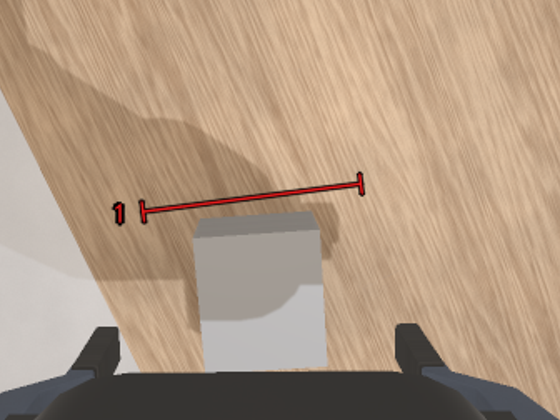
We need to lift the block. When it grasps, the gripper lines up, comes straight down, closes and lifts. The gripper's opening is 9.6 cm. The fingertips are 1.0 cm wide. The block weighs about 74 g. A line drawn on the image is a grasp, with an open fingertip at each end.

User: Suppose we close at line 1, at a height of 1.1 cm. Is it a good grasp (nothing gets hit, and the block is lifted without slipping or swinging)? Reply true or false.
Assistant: false
